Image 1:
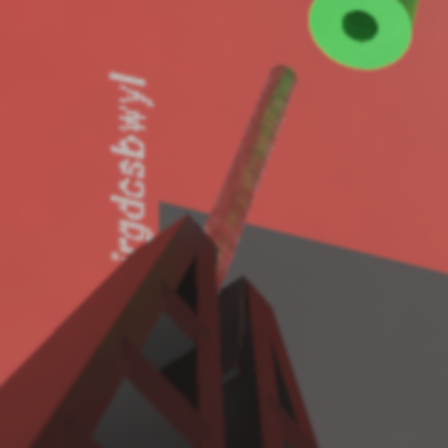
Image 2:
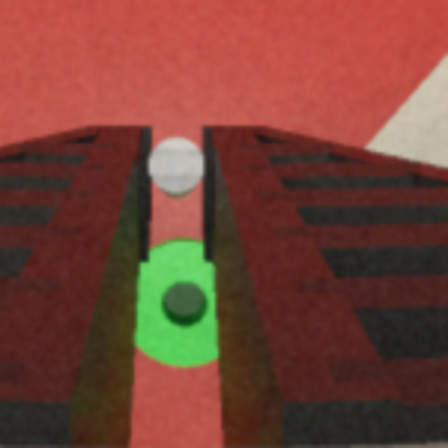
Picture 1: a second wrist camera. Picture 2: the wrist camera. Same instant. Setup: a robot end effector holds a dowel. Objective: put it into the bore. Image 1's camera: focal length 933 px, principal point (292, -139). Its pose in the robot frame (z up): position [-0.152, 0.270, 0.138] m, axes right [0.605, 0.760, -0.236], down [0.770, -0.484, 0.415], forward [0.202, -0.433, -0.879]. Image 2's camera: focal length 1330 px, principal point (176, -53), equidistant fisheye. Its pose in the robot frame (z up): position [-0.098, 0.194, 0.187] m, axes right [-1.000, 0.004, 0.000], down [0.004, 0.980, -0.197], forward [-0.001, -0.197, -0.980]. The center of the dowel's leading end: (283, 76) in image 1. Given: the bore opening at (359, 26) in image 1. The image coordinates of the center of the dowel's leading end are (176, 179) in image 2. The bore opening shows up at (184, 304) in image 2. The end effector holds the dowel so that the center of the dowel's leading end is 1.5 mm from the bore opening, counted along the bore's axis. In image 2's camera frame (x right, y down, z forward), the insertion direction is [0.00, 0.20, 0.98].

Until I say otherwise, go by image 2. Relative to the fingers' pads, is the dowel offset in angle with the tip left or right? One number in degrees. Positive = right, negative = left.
0
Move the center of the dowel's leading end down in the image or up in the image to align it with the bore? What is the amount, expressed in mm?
Down, 15.2 mm
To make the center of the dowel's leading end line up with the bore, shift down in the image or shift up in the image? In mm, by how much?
Down, 15.2 mm
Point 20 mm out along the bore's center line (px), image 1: (333, 114)
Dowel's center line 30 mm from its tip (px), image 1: (225, 223)
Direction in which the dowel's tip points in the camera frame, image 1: [0.24, -0.42, 0.88]
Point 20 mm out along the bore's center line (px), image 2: (186, 317)
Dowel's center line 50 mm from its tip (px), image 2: (176, 165)
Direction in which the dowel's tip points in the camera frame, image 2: [0.00, 0.20, 0.98]
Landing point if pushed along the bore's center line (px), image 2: (176, 180)
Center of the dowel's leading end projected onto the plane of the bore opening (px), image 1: (285, 70)
